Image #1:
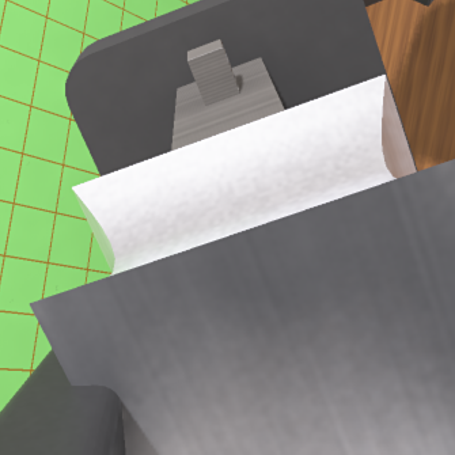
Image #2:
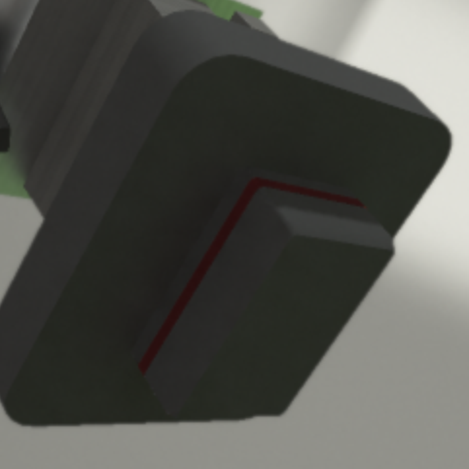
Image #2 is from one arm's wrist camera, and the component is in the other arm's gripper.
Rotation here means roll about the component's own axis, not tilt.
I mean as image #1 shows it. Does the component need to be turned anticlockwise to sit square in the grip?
no
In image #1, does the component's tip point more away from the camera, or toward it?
away
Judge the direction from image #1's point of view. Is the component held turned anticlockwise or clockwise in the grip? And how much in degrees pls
18° anticlockwise
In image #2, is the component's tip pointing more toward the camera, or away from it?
toward
